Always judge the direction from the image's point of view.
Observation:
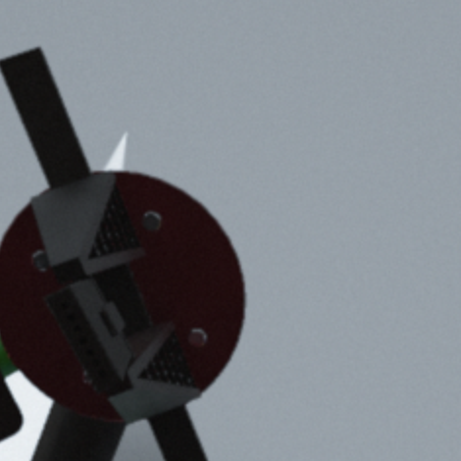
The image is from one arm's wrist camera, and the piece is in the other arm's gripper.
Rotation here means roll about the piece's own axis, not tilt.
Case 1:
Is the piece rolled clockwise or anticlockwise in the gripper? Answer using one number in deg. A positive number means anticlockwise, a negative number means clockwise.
6

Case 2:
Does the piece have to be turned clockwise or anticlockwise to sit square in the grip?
clockwise

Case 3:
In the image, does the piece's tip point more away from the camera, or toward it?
toward
